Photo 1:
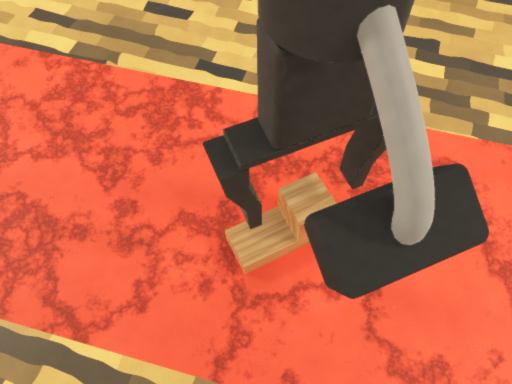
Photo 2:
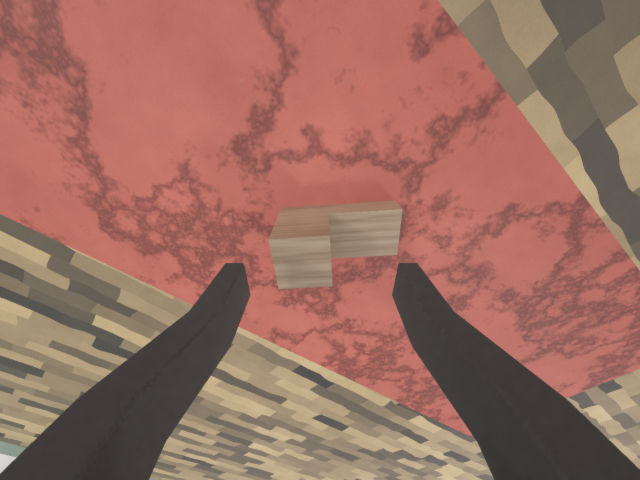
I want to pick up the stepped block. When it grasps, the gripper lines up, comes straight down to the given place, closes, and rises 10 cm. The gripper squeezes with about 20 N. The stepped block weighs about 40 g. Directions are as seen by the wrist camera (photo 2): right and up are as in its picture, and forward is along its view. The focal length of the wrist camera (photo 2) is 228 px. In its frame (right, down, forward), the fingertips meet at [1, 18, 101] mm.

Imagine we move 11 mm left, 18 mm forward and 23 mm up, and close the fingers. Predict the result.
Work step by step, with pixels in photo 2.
Open fingertips: [238, 230] and [363, 230]
Their height above the table: 39 mm
Way in: clear.
The fingers overlap it by 5 mm from their tips.
Width at the pads: 31 mm
Once gripped, the pads press on it head-on.
Weight: about 40 g
Center of mass: [325, 238], 19 mm horizontally from the middle of where it's gripped
The pads can hold that.
Answer: It's held firmly, and lifts cleanly.

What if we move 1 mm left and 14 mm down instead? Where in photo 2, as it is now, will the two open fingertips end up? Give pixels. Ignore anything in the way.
[246, 311] and [393, 311]

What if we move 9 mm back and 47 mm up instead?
[240, 167] and [401, 166]
